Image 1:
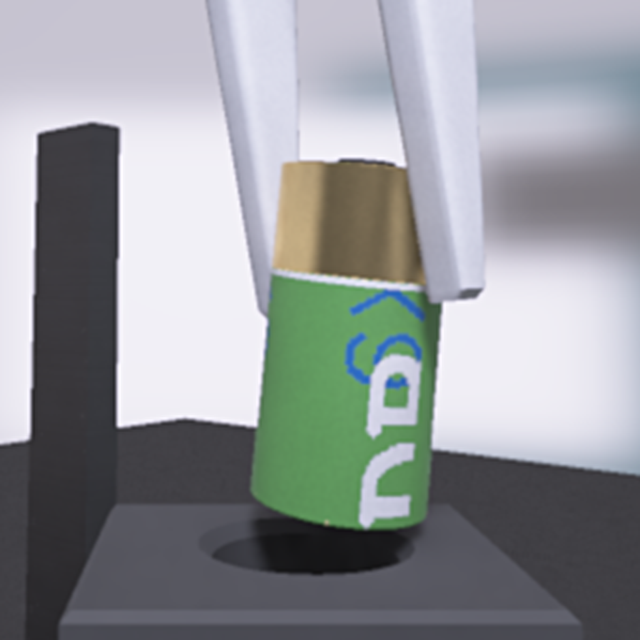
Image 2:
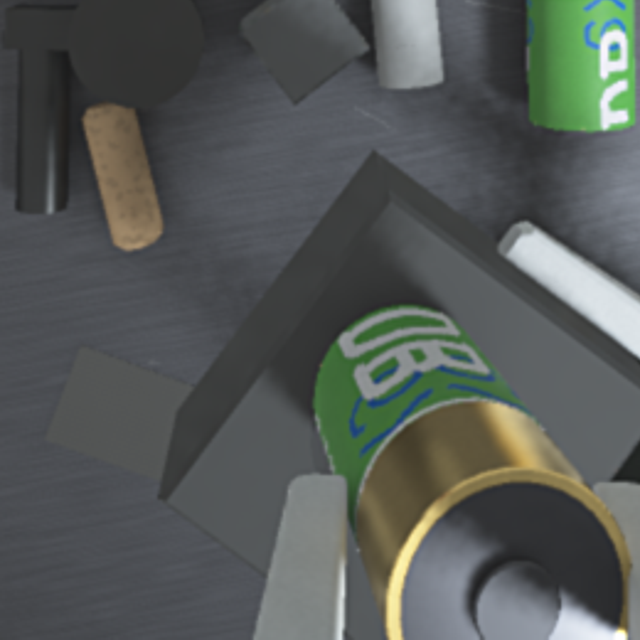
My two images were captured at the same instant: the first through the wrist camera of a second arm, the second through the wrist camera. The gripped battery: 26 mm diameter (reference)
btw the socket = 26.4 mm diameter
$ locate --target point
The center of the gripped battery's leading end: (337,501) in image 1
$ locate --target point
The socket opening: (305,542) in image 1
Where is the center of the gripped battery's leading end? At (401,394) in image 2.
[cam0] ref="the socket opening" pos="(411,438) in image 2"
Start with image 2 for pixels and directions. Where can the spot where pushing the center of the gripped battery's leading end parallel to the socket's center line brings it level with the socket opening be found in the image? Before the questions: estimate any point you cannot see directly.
(398,381)
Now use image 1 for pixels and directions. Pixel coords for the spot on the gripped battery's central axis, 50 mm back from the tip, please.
(366,169)
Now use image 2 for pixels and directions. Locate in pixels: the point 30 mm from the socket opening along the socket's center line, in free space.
(440,559)
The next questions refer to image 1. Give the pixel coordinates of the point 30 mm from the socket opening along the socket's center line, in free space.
(302,328)
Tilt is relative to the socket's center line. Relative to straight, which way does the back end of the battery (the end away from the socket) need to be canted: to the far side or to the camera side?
Far side
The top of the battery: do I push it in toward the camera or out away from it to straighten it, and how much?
Out away from the camera, 4 degrees
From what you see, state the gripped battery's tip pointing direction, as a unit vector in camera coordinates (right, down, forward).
[-0.10, 0.99, -0.06]
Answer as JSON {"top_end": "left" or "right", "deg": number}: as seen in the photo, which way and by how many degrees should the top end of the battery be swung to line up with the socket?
{"top_end": "left", "deg": 6}
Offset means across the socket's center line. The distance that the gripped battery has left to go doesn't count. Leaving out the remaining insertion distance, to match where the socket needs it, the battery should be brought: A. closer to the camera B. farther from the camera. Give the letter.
A
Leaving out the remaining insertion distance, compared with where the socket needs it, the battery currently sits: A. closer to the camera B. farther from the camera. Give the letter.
B
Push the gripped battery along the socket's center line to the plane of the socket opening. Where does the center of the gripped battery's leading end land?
(337,530)
